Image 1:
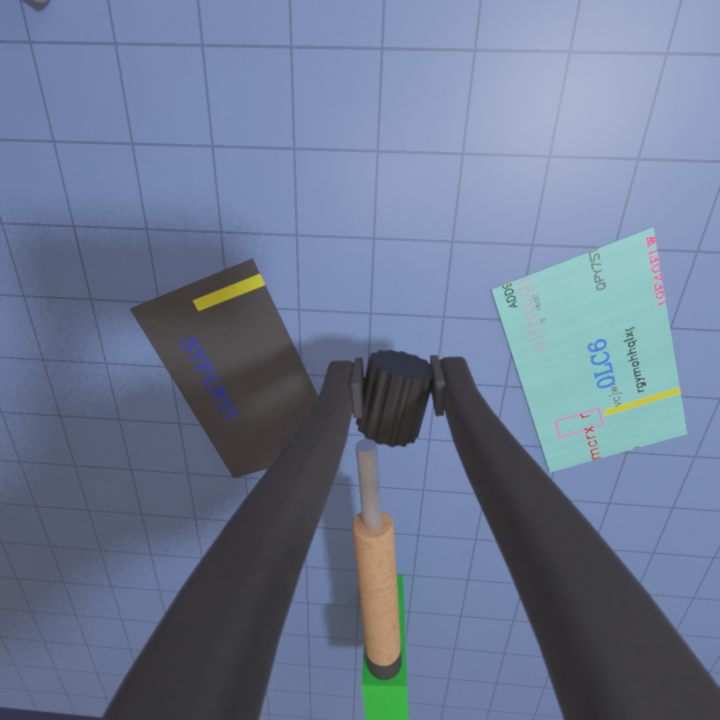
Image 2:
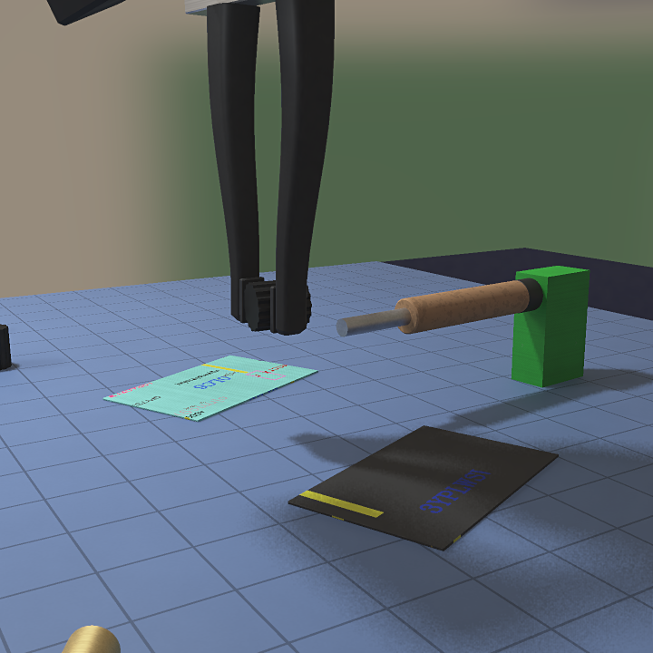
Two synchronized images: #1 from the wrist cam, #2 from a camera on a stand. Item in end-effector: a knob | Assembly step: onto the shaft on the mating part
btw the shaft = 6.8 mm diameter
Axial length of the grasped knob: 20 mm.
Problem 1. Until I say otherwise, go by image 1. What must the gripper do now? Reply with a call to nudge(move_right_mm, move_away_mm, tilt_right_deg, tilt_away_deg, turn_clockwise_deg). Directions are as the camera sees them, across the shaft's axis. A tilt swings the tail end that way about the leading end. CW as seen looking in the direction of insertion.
nudge(-6.4, 10.7, -14, 0, 0)
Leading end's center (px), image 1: [387, 428]
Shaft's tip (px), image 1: [366, 445]
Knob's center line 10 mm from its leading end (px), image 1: [394, 396]
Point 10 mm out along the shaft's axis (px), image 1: [363, 417]
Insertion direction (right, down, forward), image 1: [0.08, 0.92, 0.39]
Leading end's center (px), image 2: [302, 302]
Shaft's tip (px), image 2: [341, 327]
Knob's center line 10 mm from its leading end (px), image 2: [277, 304]
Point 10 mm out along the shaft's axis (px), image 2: [320, 331]
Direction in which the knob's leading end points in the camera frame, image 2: [0.92, -0.11, 0.38]
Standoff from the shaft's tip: 12.6 mm
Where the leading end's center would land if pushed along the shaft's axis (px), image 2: [329, 298]
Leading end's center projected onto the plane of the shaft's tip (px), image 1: [389, 465]

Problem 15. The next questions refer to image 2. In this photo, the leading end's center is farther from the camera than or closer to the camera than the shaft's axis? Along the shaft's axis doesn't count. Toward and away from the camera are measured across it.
Farther
